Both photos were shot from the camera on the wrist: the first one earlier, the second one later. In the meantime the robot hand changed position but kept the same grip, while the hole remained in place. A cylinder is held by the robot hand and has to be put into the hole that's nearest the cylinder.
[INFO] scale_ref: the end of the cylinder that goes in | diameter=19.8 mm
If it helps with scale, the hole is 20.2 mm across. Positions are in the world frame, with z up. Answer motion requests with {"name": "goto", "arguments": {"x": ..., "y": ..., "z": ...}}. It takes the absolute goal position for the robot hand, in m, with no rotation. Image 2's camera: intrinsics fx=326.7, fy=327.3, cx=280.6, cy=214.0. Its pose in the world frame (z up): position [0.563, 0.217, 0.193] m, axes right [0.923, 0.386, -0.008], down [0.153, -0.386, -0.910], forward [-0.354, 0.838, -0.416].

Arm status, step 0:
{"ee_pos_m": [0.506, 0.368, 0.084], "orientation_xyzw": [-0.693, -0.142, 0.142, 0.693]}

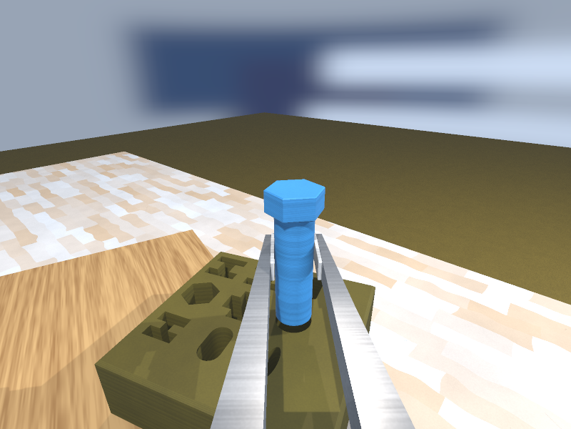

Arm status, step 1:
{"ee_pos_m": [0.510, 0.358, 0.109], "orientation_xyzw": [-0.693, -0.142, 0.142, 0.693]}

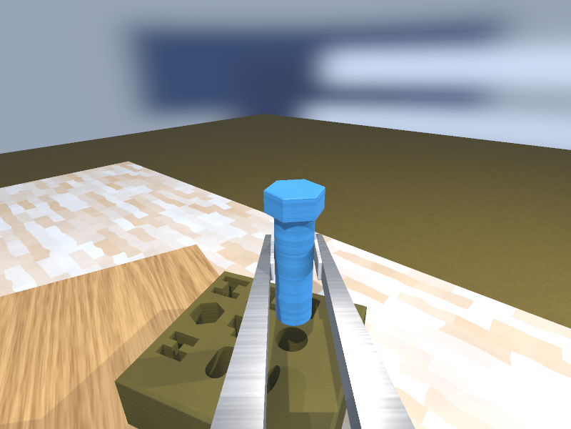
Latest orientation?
[-0.693, -0.142, 0.142, 0.693]

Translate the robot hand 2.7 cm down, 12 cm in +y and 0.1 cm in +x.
{"name": "goto", "arguments": {"x": 0.511, "y": 0.478, "z": 0.082}}

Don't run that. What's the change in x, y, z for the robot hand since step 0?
[0.004, -0.010, 0.025]
